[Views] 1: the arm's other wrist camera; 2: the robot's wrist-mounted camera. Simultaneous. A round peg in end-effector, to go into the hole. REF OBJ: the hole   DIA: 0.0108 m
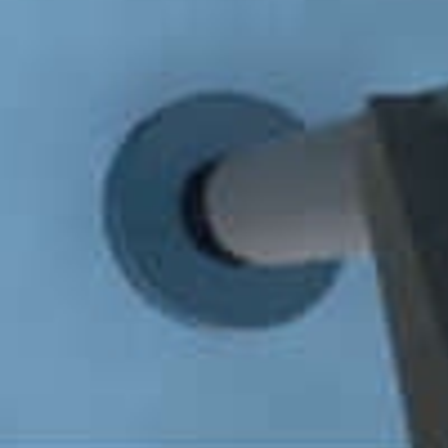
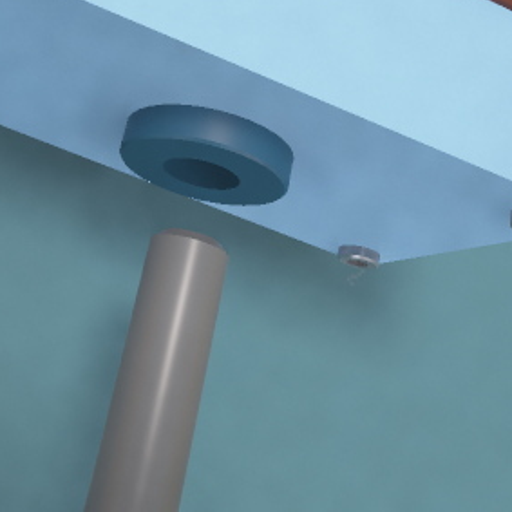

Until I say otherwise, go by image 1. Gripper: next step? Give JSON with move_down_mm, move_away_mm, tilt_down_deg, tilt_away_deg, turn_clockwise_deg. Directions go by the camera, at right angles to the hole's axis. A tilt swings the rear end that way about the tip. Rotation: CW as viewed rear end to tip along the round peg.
{"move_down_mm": -0.2, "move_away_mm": 0.6, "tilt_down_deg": 0, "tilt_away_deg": 0, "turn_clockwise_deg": 0}
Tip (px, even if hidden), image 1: (258, 206)
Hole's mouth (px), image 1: (233, 210)
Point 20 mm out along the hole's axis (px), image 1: (307, 194)
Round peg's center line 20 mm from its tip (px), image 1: (342, 189)
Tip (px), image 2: (191, 239)
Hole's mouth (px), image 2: (200, 174)
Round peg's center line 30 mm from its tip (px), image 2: (137, 483)
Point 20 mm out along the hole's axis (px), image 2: (168, 318)
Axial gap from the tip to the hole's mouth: 9.3 mm
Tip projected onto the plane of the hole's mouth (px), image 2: (205, 175)
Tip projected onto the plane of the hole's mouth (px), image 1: (227, 212)
